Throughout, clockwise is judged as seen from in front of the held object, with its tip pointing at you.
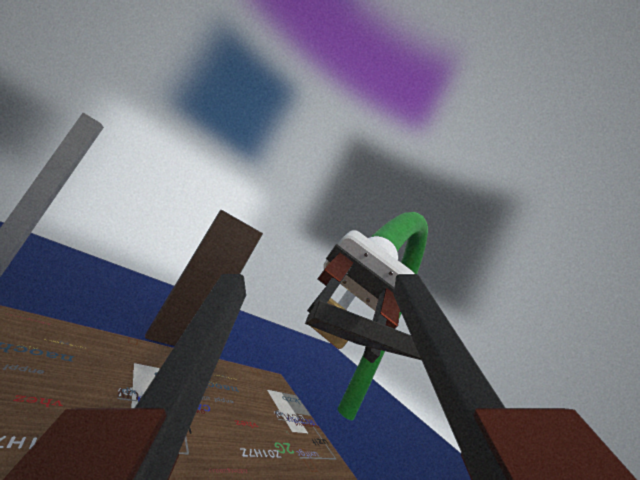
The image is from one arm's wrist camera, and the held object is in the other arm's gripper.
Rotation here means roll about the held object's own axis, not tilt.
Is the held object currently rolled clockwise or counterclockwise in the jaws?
Counterclockwise
